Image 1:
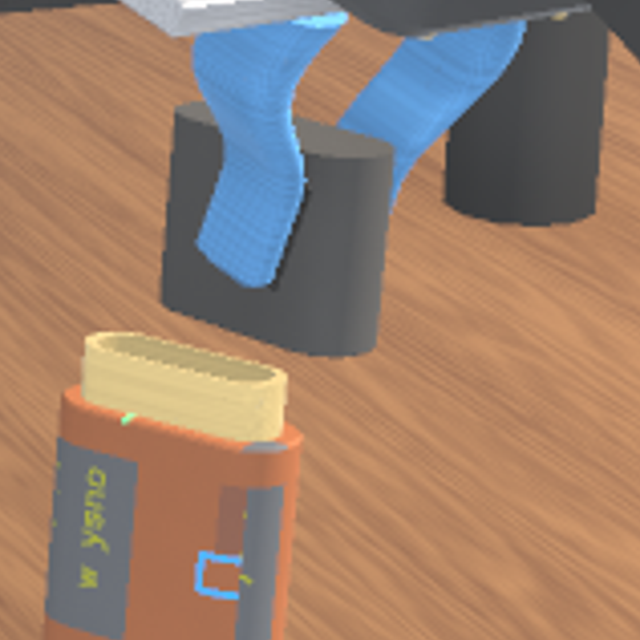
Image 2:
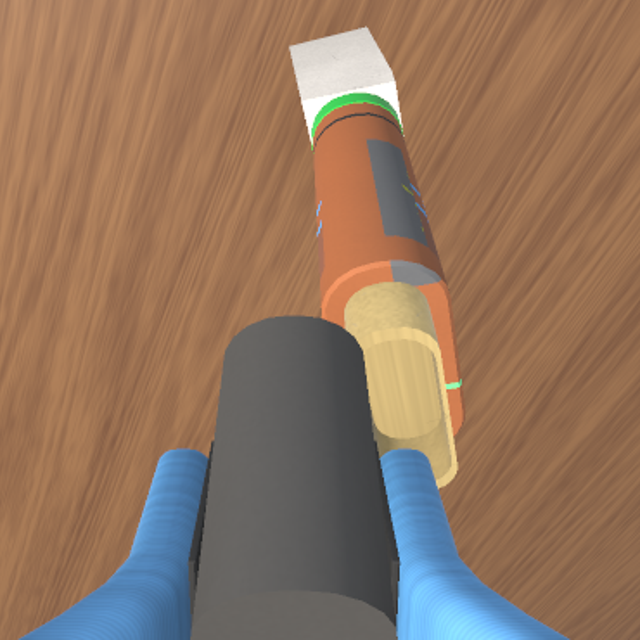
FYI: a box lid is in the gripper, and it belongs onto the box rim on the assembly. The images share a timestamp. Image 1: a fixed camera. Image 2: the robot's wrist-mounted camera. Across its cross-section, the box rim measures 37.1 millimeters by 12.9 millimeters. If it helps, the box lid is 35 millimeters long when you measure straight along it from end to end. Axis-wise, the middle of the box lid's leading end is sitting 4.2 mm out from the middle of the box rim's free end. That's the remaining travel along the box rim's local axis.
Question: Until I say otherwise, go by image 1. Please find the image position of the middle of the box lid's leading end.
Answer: (265, 323)
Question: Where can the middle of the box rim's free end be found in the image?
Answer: (185, 358)
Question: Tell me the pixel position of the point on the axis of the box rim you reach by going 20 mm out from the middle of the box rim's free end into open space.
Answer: (194, 244)
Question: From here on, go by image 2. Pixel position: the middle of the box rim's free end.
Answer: (406, 418)
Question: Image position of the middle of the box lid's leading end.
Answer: (294, 428)
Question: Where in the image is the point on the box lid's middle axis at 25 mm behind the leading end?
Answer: (294, 607)
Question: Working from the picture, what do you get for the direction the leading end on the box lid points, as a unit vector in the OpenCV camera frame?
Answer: [0.00, -0.56, 0.83]
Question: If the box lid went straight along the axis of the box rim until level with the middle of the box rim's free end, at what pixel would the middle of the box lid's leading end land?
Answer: (294, 405)
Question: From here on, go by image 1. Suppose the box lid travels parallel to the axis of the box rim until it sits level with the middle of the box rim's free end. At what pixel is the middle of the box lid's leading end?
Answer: (263, 346)
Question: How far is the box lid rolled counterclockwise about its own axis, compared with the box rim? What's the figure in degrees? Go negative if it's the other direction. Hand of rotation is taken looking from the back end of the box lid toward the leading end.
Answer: -13
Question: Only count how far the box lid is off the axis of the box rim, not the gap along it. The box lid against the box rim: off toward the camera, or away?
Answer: away
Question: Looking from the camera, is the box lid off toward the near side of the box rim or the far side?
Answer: Far side
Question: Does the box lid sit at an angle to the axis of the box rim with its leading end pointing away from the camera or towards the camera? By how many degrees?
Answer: 0°
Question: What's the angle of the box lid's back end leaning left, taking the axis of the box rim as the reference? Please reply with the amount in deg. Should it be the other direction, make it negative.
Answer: 0
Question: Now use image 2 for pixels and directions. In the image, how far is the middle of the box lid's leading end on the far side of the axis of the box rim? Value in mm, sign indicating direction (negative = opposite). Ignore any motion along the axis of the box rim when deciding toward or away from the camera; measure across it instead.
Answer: -5
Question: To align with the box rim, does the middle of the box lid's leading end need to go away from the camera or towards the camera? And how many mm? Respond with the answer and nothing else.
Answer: away, 5 mm
